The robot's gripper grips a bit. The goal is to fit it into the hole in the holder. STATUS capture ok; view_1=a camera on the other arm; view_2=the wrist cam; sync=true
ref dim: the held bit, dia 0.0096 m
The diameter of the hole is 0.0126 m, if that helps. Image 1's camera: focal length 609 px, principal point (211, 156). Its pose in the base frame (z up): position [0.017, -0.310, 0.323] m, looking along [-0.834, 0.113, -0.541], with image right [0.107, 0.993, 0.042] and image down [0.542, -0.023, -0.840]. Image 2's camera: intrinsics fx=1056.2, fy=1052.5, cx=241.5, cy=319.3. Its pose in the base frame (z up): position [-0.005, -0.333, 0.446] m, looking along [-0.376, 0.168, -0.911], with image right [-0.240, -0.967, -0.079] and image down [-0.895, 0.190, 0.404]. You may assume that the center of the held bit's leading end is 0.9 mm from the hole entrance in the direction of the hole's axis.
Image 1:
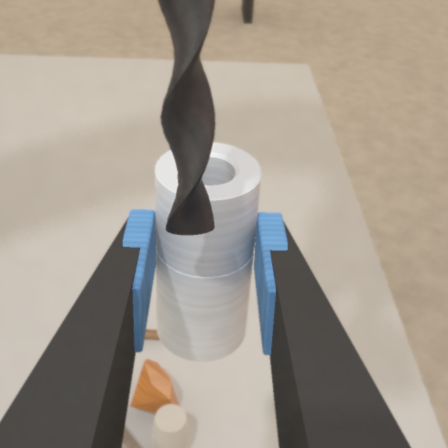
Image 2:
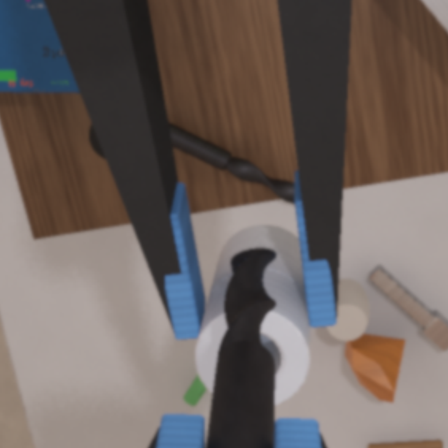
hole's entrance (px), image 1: (208, 167)
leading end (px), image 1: (190, 228)
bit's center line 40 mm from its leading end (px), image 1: (186, 32)
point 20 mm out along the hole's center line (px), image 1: (212, 88)
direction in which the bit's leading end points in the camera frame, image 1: [0.00, 0.85, 0.52]
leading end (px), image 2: (253, 258)
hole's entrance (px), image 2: (251, 360)
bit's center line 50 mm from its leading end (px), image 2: (245, 374)
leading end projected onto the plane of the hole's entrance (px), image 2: (253, 256)
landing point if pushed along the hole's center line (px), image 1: (190, 232)
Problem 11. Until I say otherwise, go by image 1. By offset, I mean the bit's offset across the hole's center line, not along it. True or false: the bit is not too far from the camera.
True
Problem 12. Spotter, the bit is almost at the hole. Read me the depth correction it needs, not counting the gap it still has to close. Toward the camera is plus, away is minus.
-24 mm
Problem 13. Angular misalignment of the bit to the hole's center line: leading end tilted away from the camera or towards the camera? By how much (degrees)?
0°
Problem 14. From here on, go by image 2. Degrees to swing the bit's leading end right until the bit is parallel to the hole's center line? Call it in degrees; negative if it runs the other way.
2
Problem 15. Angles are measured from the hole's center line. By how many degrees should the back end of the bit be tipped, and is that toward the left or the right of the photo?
2°, toward the left.
